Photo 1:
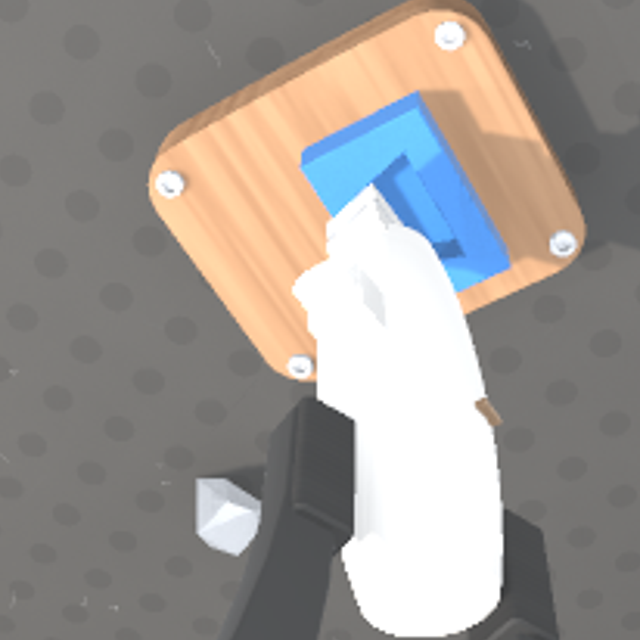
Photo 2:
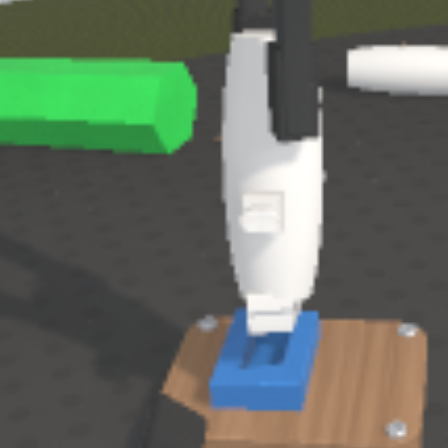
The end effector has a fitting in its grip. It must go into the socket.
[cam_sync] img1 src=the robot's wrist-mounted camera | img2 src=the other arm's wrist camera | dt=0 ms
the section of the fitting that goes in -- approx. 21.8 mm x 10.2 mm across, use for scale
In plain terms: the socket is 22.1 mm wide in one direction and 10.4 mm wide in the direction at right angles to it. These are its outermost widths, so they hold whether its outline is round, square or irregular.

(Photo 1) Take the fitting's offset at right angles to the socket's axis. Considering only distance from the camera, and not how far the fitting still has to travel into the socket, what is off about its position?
It is too close to the camera
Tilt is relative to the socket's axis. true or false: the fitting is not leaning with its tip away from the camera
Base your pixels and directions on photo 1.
true
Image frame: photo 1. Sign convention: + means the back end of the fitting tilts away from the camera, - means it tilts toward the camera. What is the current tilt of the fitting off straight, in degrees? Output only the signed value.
+10
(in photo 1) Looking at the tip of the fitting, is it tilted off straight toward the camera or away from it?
Toward
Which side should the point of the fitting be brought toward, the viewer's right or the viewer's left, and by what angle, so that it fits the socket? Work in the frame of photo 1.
The viewer's right, 5°
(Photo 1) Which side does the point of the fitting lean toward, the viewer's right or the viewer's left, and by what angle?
The viewer's left, 5°
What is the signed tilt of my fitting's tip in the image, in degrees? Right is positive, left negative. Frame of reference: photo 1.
-5°
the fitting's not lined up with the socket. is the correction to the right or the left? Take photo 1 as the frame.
to the right
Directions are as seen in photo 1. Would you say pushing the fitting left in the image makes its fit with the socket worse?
Yes
